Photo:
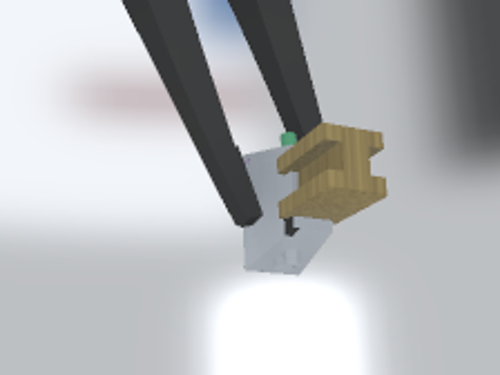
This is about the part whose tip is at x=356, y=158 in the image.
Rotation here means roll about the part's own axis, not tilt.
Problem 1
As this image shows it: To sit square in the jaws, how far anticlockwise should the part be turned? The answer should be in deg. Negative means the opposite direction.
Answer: 16
